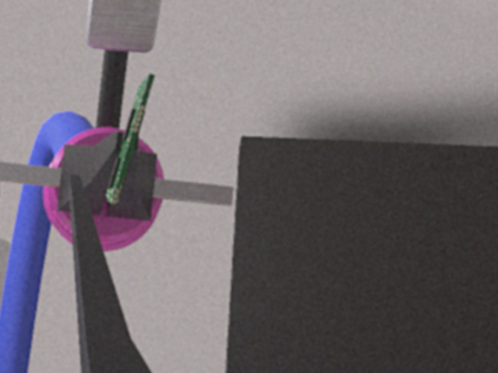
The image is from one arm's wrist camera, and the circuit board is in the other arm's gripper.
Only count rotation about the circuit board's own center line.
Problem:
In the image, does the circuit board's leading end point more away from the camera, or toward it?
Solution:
Toward
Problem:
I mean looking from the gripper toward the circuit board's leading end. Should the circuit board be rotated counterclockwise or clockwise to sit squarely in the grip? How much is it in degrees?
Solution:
Clockwise, 10.0°
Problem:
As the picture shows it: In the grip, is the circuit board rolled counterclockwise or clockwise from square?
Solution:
Clockwise
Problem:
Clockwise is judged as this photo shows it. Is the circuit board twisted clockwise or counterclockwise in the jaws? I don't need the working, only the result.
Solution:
Clockwise
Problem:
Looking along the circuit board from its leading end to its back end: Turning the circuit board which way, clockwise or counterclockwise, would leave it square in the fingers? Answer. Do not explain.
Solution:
Counterclockwise
